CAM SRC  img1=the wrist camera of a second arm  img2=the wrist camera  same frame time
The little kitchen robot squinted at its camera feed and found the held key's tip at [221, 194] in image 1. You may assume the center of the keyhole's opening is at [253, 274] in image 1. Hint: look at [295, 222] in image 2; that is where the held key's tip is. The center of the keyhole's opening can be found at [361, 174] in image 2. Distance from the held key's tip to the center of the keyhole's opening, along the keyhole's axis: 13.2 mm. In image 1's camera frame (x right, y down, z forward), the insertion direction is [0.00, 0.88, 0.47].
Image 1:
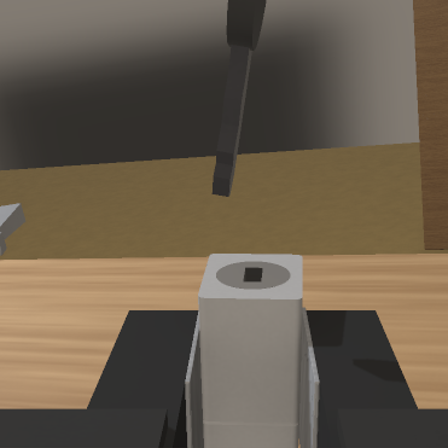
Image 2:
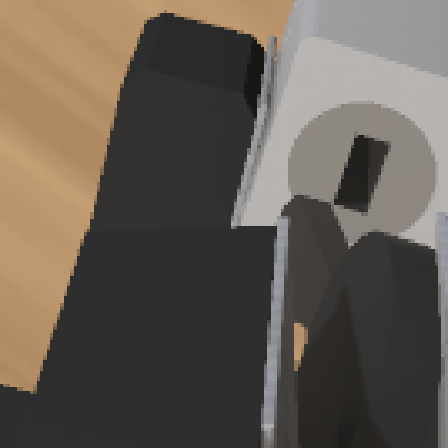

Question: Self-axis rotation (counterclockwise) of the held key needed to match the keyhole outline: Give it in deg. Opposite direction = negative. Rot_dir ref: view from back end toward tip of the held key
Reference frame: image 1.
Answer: 2
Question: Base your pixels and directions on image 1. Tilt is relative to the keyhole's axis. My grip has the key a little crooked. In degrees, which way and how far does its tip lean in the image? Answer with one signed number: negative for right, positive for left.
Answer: 9°
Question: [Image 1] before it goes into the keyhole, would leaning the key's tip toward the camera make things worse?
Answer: yes
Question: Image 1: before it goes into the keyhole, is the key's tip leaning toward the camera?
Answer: yes
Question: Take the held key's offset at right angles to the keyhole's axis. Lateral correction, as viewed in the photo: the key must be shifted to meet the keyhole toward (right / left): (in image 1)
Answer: Right
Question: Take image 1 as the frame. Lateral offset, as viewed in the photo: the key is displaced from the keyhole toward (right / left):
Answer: Left
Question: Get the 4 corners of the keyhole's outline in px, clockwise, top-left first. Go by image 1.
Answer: [245, 267], [262, 267], [261, 282], [242, 282]
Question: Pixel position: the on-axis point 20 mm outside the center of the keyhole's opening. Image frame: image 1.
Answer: [252, 150]
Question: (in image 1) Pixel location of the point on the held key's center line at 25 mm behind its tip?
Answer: [245, 19]
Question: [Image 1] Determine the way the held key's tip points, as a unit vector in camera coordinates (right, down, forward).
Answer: [-0.16, 0.91, 0.38]
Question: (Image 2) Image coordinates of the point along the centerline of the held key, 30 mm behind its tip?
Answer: [358, 386]
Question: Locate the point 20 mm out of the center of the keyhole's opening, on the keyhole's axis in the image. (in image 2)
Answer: [355, 277]
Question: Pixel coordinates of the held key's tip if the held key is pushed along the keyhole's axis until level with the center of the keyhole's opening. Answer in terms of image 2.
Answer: [303, 157]
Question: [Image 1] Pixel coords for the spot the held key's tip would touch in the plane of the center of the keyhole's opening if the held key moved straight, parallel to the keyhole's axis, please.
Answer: [223, 274]
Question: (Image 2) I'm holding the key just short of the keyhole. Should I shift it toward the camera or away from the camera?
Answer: I should shift it away from the camera.
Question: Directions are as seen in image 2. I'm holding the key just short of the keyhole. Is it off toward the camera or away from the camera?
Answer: It's off toward the camera.
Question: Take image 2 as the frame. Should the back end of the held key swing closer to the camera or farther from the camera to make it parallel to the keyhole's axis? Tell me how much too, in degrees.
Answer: farther, 4 degrees
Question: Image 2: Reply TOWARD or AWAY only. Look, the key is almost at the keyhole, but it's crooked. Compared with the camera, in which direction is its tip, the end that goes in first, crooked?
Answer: AWAY
